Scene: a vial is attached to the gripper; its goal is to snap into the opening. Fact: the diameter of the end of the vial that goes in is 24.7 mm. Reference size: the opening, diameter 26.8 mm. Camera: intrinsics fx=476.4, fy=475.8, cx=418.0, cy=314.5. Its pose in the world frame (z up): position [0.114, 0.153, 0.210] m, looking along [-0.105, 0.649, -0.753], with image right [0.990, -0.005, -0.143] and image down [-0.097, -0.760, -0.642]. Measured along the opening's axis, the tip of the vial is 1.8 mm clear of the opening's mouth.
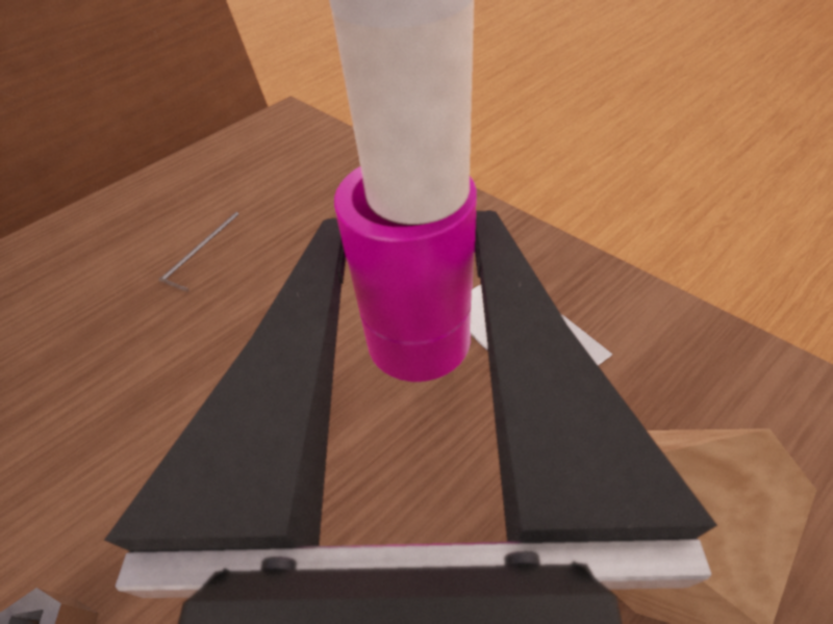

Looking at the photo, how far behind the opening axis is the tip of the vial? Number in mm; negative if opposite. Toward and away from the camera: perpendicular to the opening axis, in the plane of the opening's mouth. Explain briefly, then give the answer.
Tip at (417, 192), opening at (404, 192)
Gap along the axis ≈ 1.8 mm
Pushed straight in, it lands at (418, 198)
Its miss has a component of 6.9 px toward the viewer
Scale that way ≈ 2.45 px/mm
Offset = 6.9 / 2.45 = 2.8 mm
So: -2.8

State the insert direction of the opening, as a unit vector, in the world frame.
[-0.09, 0.01, -1.00]

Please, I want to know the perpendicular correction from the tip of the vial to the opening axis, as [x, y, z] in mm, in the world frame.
[-3.3, 2.6, 0.3]

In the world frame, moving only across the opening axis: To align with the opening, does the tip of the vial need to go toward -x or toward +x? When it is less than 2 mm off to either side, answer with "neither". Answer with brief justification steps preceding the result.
Move to the right ≈ -3.2 mm, along [0.99, 0.05, -0.09]
Move away from the viewer ≈ 2.8 mm, along [-0.05, 1.00, 0.02]
x: -3.2 × 0.99 + 2.8 × -0.05 = -3.3 mm
So: -x

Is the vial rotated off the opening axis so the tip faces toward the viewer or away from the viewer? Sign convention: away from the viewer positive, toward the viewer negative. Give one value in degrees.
2

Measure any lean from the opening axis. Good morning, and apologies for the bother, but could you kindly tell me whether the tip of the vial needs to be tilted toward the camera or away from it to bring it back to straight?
Toward

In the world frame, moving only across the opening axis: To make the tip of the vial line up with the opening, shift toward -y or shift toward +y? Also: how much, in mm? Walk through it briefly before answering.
Move to the right ≈ -3.2 mm, along [0.99, 0.05, -0.09]
Move away from the viewer ≈ 2.8 mm, along [-0.05, 1.00, 0.02]
y: -3.2 × 0.05 + 2.8 × 1.0 = 2.6 mm
So: +y, 2.6 mm

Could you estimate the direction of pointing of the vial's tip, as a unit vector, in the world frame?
[-0.08, 0.06, -1.00]

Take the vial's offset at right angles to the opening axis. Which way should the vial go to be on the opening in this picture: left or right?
left
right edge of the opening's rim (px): (458, 187)
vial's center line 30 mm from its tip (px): (407, 65)
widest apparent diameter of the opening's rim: 107 px
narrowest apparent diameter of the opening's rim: 64 px
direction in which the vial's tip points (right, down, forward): [0.06, 0.60, 0.79]
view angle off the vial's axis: 52°
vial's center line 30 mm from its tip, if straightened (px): (408, 62)
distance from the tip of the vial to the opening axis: 4.2 mm
